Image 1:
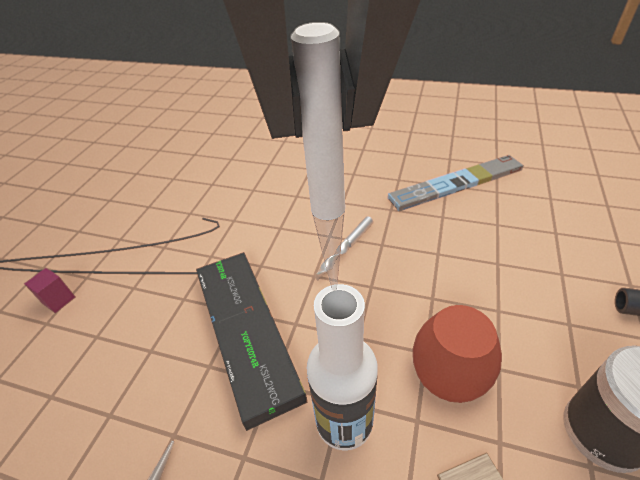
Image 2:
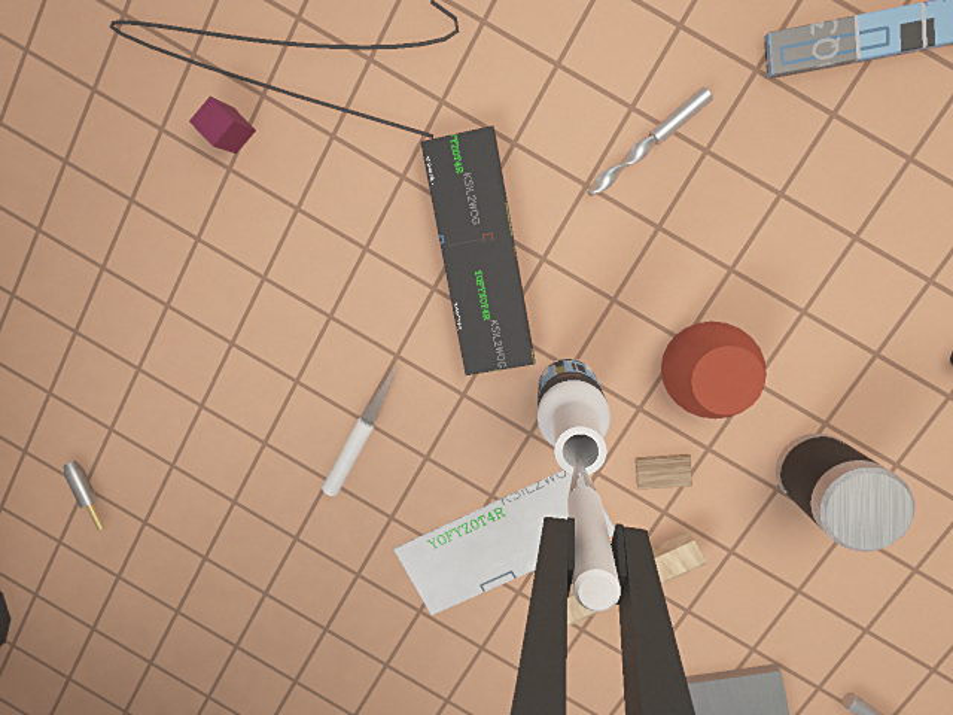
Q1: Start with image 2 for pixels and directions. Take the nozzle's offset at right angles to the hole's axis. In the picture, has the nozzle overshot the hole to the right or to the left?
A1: It has overshot to the left.
